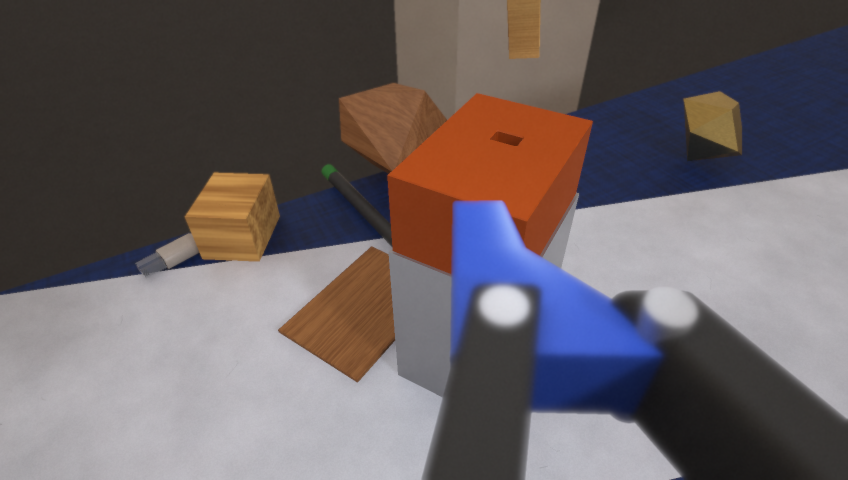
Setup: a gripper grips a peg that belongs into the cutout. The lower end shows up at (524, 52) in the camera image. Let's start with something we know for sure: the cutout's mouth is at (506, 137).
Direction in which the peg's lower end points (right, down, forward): [0.17, 0.53, 0.83]
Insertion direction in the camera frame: [0.01, 0.74, 0.67]
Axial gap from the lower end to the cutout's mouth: 3.92 cm
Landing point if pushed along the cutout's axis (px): (512, 145)
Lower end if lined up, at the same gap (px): (516, 45)
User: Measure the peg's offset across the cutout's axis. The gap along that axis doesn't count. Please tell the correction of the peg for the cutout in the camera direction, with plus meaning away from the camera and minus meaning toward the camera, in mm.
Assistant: +5.9 mm
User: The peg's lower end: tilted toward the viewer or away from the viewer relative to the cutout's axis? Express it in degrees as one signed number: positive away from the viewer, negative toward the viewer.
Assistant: 17.1
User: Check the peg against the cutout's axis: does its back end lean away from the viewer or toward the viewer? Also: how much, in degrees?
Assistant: Toward, 17.1°
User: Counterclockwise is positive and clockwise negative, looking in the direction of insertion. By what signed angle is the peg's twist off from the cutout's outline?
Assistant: +19.9°
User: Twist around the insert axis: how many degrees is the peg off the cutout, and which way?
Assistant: 19.9°, counterclockwise
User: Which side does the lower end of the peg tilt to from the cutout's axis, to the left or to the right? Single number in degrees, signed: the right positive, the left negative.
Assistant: 6.3
